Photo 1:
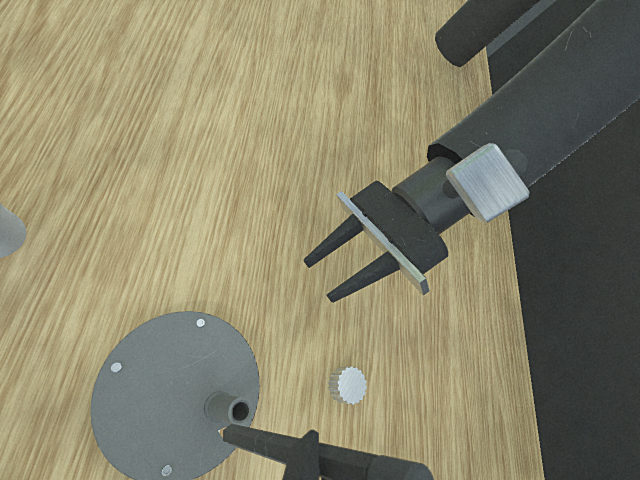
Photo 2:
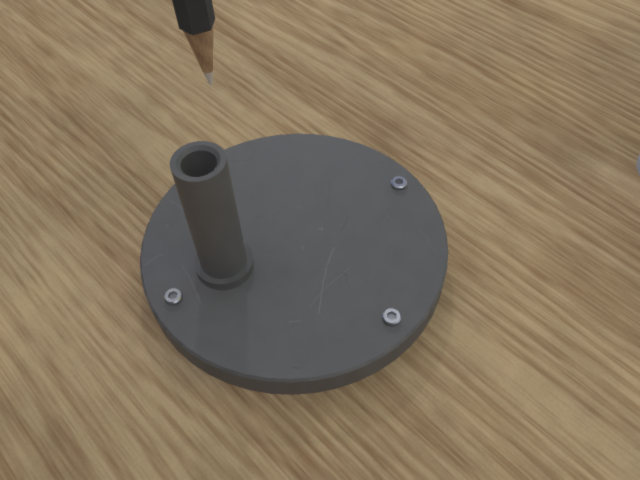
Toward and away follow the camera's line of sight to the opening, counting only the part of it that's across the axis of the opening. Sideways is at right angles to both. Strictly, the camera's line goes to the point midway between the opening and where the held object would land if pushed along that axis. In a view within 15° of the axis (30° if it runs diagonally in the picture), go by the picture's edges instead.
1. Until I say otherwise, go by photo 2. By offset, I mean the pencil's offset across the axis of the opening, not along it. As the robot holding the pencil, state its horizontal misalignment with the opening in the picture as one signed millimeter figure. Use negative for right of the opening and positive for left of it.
-7.7 mm
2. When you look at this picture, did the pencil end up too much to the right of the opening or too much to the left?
right
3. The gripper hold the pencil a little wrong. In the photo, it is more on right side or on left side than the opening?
Right side
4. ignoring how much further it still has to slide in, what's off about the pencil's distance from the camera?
it's too far
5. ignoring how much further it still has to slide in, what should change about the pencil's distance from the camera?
make it closer
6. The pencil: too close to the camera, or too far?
Too far
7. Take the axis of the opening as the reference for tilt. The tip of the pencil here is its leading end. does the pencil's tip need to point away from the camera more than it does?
no
